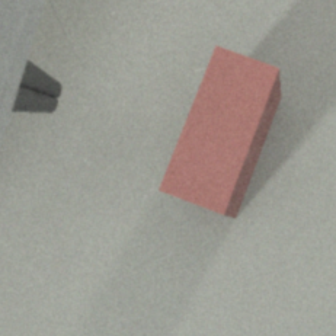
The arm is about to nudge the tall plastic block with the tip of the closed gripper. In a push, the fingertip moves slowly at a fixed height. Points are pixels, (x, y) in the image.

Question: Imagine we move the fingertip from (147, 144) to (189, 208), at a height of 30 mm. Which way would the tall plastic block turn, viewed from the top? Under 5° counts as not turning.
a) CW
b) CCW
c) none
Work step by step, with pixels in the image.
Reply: In the image, it goes mostly down.
The center of mass is at (226, 138).
The push's line passes left of the center of mass.
Pushing down, left of the center of mass, turns it counterclockwise.
Answer: b
